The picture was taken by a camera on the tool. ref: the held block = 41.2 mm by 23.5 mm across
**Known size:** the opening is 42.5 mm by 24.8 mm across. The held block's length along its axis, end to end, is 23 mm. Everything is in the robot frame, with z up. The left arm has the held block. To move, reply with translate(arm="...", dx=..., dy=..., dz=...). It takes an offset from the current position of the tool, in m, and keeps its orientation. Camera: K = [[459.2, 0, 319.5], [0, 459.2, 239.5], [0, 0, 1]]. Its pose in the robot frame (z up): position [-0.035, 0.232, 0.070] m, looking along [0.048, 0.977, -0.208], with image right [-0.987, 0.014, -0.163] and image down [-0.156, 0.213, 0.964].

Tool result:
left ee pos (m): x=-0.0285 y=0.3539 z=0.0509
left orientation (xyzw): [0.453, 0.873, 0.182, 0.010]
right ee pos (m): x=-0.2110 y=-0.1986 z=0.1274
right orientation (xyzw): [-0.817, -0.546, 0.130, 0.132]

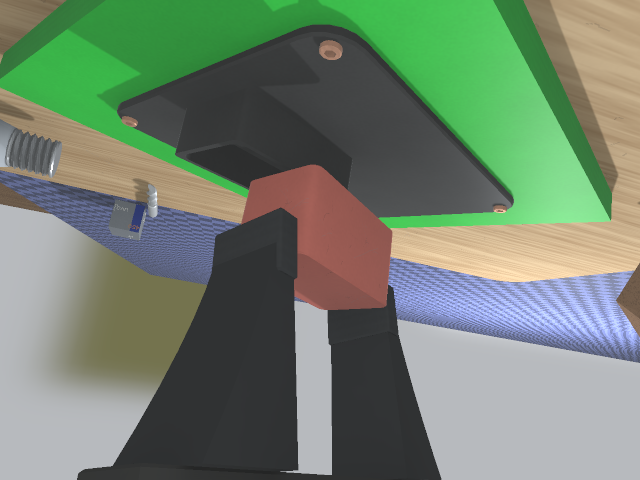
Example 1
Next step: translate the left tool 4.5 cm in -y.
translate(arm="left", dx=0.0000, dy=-0.0450, dz=0.0000)
